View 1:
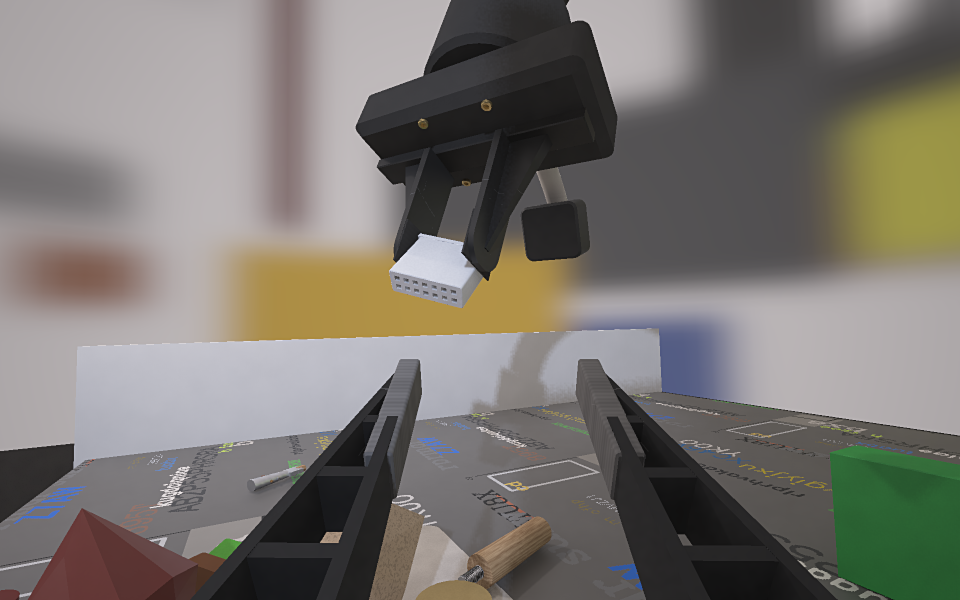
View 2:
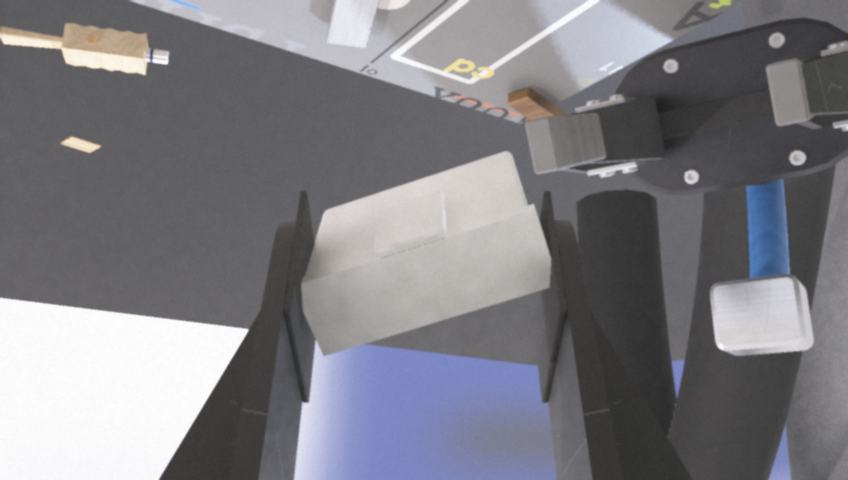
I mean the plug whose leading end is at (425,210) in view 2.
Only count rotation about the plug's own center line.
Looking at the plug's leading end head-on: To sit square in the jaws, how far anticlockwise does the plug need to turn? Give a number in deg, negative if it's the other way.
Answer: 19.0

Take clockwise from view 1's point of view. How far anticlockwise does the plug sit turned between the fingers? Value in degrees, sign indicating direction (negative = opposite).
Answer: -19.0

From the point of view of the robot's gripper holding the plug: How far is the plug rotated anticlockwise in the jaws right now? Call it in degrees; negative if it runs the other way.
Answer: 19.0

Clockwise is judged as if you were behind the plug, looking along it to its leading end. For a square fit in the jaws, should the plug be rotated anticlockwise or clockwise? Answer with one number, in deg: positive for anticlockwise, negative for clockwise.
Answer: -19.0
